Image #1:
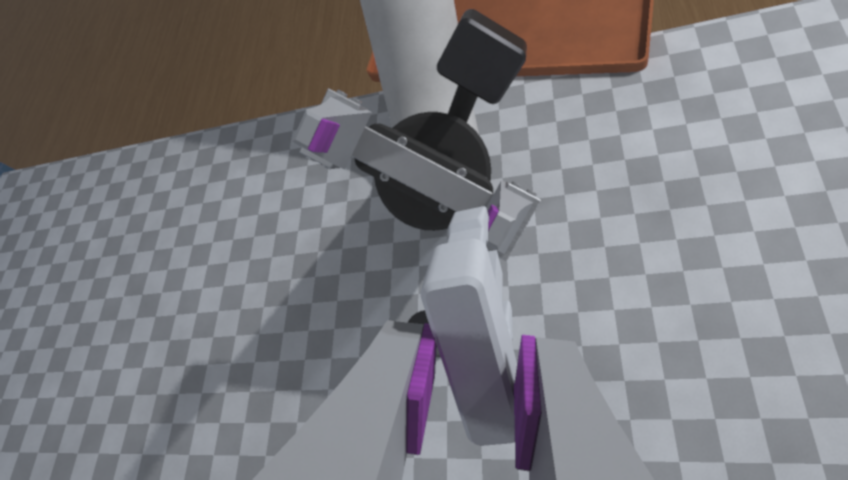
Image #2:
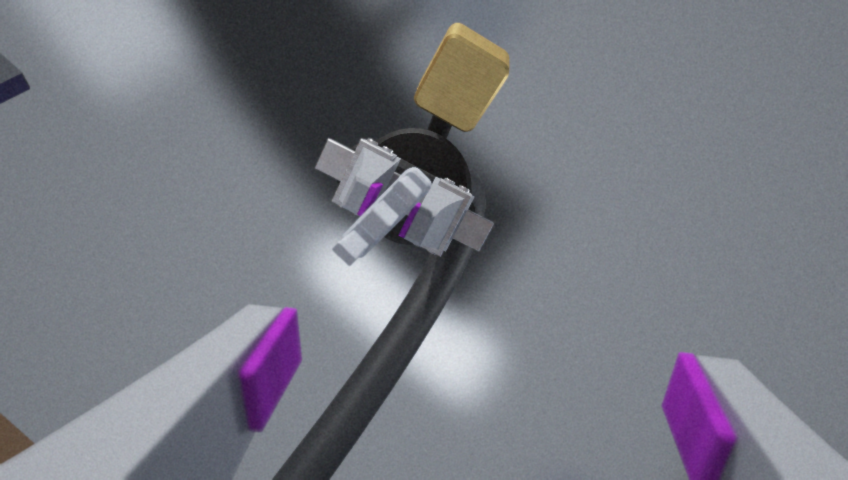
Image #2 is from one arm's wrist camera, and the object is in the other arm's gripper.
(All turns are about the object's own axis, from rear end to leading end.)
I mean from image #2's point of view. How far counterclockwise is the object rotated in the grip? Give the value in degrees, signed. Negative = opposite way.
-18

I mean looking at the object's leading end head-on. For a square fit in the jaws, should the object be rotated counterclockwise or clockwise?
Counterclockwise

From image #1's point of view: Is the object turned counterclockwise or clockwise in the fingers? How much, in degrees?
18 deg counterclockwise
